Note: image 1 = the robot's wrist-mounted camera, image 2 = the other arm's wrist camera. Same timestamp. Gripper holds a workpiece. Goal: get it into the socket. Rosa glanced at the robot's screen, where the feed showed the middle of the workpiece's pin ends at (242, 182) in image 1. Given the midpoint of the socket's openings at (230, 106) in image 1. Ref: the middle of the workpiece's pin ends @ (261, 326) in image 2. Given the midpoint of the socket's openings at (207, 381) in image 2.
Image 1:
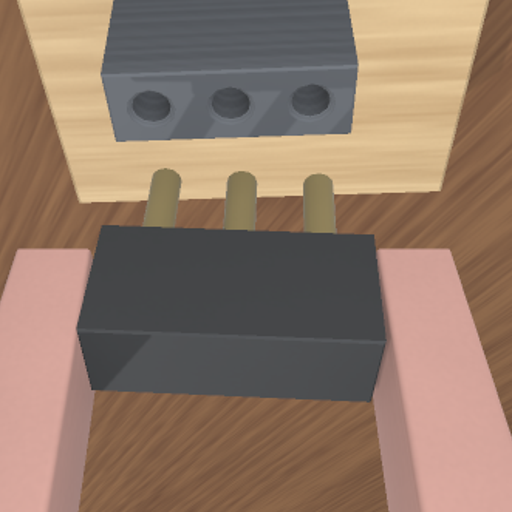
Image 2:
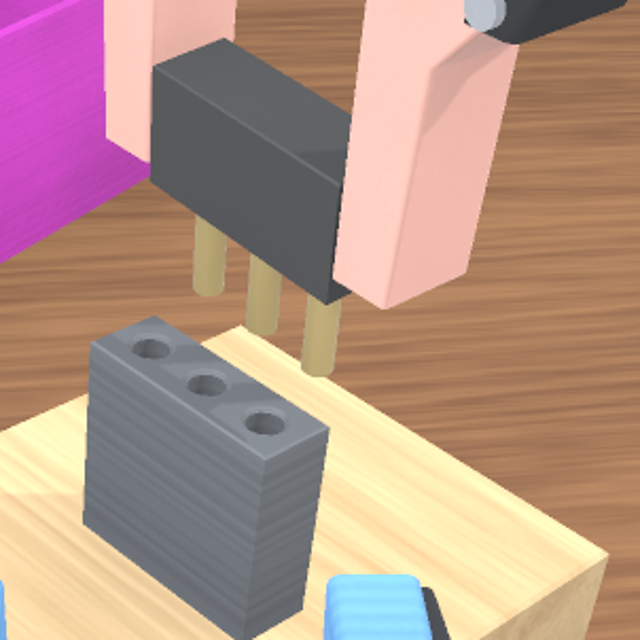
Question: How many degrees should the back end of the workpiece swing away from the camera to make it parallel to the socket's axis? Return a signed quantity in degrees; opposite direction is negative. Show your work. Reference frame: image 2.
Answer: Leading end at (261, 326)
30 mm back along its center line: (275, 146)
If it were straight, that would be at (283, 136)
The difference has a component of 10.0 px closer to the camera
At about 3.3 px/mm, that's 10.0 / 3.3 = 3.0 mm
Its back end leans asin(3.0 / 30) = 6° that way, so its leading end points farther from the camera
So: 6

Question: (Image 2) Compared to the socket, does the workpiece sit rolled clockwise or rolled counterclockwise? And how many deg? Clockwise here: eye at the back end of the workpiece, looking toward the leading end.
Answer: clockwise, 3°

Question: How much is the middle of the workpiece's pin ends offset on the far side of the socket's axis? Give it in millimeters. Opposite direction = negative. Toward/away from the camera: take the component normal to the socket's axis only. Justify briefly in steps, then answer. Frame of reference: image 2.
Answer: Image 2: leading end at (261, 326), socket at (207, 381)
Image 1: leading end at (242, 182), socket at (230, 106)
Let g be the gap along the axis, d the offset away from image 2's camera, and s the offset to the right in image 2
s ≈ 7.0 mm
In image 2 it looks 8.8 mm out along the axis: 0.83 g + 0.55 d - 0.01 s = 8.8
In image 1 it looks 1.8 mm across the axis (right is positive): 0.71 d - 0.7 s = 1.8
Solving: g = 4.4 mm, d = 9.4 mm
So: 9.4
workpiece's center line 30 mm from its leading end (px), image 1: (232, 330)
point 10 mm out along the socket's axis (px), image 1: (230, 153)
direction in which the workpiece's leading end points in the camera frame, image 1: [0.05, -0.73, 0.68]
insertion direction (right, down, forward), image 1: [0.00, -0.79, 0.61]
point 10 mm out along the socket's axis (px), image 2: (212, 322)
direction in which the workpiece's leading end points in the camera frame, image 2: [-0.02, 0.69, 0.72]
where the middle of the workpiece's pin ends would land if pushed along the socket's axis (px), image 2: (258, 351)
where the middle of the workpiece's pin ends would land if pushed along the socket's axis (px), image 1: (241, 163)
